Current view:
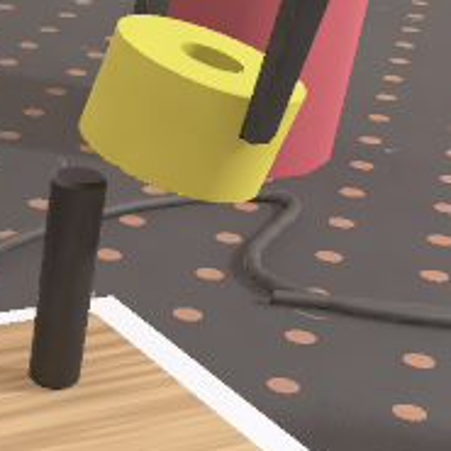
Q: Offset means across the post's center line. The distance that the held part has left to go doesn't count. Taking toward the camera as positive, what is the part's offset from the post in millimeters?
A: 3.3 mm
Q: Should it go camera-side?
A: No.
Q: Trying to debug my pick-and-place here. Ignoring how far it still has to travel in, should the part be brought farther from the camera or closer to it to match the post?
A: Farther
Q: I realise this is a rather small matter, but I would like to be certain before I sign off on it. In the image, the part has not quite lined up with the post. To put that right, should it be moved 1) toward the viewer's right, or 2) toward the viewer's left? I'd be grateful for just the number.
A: 2
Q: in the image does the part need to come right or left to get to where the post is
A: left
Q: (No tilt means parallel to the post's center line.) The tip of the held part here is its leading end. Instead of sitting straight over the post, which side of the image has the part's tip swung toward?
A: Left
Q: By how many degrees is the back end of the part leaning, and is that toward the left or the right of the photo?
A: 14°, toward the right.
